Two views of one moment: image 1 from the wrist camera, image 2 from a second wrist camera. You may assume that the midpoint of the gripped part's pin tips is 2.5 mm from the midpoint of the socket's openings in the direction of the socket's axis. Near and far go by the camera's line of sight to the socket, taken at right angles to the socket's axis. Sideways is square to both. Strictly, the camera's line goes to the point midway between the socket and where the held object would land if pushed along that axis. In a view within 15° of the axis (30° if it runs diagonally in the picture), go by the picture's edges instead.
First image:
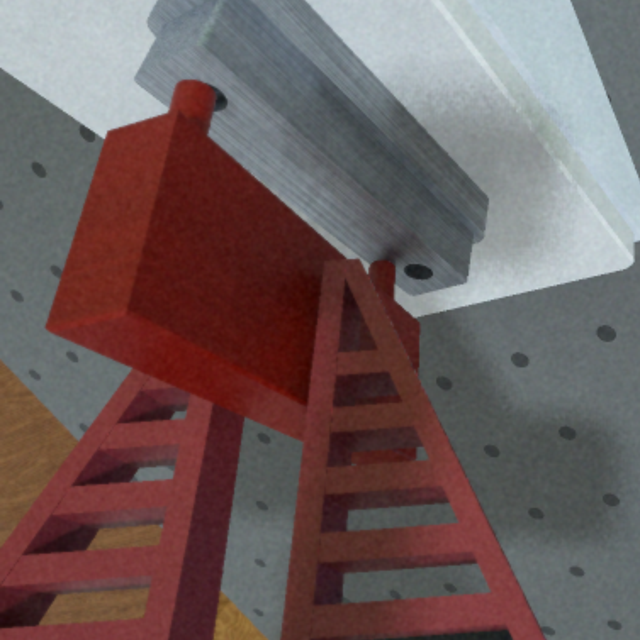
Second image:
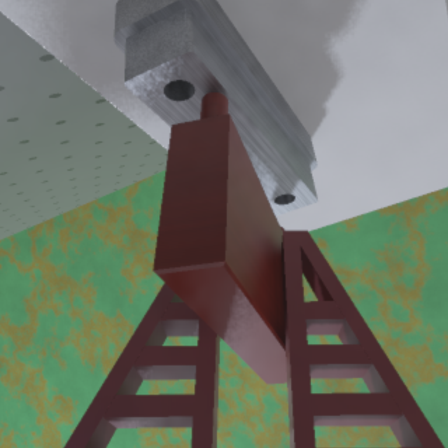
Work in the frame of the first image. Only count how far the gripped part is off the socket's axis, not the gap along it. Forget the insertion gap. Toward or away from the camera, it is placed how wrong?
Too much toward the camera
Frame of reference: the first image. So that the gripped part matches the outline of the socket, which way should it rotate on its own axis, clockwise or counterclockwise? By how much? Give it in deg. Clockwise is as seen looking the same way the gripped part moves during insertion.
counterclockwise, 11 deg
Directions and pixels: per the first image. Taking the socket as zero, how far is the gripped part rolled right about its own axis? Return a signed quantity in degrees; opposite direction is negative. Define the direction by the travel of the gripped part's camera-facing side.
11
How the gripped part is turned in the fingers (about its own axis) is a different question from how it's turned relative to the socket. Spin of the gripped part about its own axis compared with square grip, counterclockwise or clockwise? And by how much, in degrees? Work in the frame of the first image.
counterclockwise, 15 deg
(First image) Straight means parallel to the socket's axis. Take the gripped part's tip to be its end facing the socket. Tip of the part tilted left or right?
Left
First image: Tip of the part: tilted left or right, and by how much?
Left by 8°
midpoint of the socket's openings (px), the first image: [328, 197]
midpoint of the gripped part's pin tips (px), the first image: [306, 193]
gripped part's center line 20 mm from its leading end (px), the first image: [291, 309]
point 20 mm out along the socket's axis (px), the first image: [296, 305]
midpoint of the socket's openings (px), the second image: [241, 155]
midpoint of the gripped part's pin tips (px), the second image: [250, 175]
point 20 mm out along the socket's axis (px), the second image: [254, 242]
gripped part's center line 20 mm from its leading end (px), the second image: [251, 260]
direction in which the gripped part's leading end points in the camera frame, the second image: [-0.01, -0.79, 0.62]
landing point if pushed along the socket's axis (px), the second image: [249, 165]
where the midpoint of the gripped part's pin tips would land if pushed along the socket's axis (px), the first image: [310, 180]
